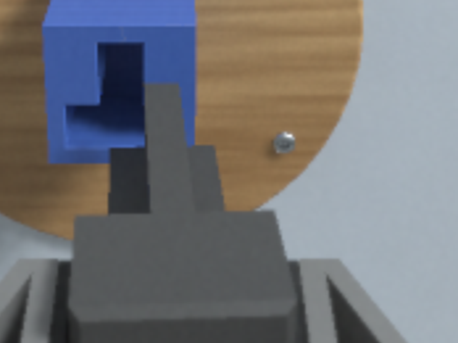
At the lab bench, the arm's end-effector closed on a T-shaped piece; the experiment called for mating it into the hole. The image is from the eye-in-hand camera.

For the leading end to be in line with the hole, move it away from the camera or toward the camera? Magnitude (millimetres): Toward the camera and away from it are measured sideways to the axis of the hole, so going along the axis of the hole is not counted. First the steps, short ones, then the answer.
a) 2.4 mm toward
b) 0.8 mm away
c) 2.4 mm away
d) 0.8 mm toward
Leading end at (161, 128), hole at (120, 96)
Gap along the axis ≈ 8.2 mm
Pushed straight in, it lands at (162, 104)
Its miss has a component of 5.1 px away from the camera
Scale that way ≈ 6.1 px/mm
Offset = 5.1 / 6.1 = 0.8 mm
So: d
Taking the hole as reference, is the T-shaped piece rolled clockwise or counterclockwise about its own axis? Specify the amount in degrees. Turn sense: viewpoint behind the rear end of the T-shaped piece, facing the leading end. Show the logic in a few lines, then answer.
Across its leading end, its midline runs from (115, 129) to (208, 127)
Matched to the hole, that would run from (115, 129) to (208, 127)
So it's rolled about 0°
So: 0 degrees
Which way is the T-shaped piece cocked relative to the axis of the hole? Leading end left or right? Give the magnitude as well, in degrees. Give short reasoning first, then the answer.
Leading end at (161, 128)
30 mm back along its center line: (170, 244)
If it were straight, that would be at (157, 239)
The difference has a component of 13.4 px right
At about 8.48 px/mm, that's 13.4 / 8.48 = 1.6 mm
Its rear end leans asin(1.6 / 30) = 3° that way, so its leading end points left
So: left, 3 degrees
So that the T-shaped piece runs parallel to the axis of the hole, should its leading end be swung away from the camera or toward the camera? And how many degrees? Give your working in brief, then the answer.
If it were straight, the T-shaped piece would be seen about 26° from end-on
It's seen about 27° from end-on
Its rear end leans 27 - 26 = 1° away from the camera, so its leading end points toward the camera
So: away, 1 degree
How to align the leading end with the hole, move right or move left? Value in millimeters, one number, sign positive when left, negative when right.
6.3
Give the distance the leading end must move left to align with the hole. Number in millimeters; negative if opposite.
6.3
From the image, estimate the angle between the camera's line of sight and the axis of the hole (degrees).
24 degrees
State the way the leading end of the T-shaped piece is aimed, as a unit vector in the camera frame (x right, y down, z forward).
[-0.05, -0.40, 0.92]
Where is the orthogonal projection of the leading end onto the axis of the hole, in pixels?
(117, 119)
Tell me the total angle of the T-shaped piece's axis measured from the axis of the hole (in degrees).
3 degrees
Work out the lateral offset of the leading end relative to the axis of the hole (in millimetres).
6.4 mm
